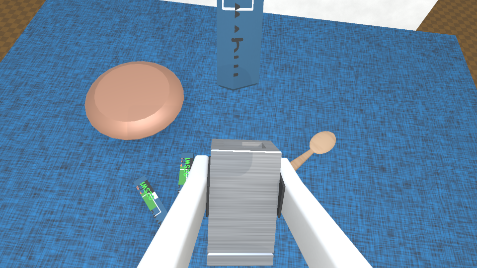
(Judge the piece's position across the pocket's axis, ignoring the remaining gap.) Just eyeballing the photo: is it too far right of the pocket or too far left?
It's too far left.
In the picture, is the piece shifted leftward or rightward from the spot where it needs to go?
It's shifted leftward.
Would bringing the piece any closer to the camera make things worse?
Yes
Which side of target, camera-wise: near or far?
Near.
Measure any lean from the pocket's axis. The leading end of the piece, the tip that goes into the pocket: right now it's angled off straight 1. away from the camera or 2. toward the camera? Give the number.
1
